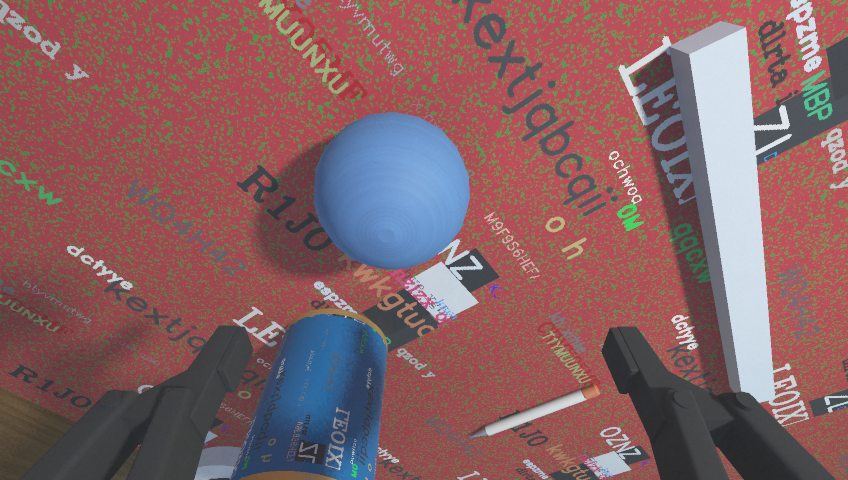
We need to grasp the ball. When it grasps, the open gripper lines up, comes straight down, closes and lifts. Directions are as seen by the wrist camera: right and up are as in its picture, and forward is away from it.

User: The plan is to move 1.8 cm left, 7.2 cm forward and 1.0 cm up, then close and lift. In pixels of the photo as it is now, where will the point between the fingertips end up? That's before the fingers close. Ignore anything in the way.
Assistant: (388, 282)

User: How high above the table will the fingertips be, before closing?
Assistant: 4.8 cm

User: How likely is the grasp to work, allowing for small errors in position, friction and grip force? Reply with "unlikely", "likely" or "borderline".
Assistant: unlikely

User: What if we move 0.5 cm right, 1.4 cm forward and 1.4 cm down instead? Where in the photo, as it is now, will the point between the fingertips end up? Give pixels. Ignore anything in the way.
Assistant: (440, 368)
